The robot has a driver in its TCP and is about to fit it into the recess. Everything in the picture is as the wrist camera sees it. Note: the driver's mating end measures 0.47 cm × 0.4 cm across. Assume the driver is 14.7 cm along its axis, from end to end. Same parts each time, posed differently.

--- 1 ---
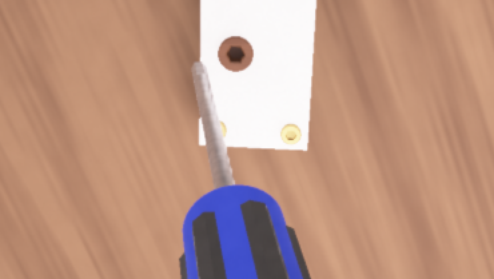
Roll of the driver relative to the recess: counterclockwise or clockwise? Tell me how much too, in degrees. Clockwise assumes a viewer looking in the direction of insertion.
6 deg counterclockwise

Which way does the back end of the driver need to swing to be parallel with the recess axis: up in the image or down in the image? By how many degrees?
9 deg up

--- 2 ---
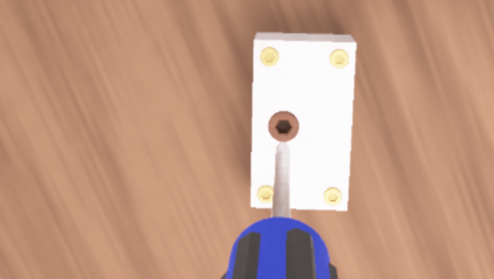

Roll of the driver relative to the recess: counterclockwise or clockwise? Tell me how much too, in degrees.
0 deg

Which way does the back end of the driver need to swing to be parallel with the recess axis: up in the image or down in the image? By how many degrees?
0 deg

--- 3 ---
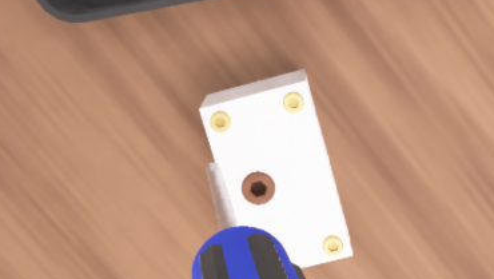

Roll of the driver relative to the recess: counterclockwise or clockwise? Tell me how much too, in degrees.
11 deg clockwise

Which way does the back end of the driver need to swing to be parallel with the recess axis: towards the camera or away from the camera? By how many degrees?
5 deg away
